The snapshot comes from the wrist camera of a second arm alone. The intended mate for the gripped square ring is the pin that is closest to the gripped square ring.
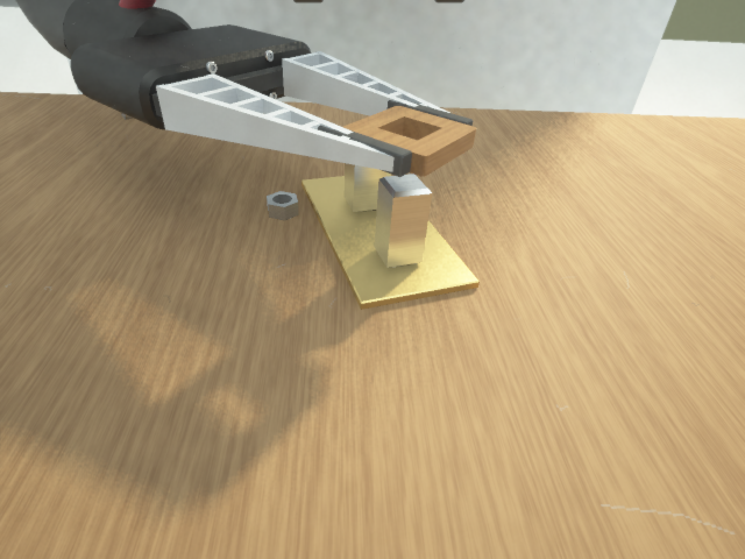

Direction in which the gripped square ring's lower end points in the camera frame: [-0.05, 0.79, 0.61]
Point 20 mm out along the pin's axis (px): (410, 136)
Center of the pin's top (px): (405, 182)
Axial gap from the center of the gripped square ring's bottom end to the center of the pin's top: 17.9 mm
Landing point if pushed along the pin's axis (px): (404, 189)
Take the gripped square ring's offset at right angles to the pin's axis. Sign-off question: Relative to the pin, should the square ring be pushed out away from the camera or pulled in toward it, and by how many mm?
Out away from the camera, 6.2 mm
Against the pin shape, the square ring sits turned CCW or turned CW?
CCW
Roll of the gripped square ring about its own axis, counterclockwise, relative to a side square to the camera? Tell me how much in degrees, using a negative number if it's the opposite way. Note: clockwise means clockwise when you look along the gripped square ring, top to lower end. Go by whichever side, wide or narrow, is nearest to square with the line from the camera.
-31
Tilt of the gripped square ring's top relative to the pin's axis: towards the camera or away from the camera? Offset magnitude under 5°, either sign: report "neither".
neither
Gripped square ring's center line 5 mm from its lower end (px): (409, 135)
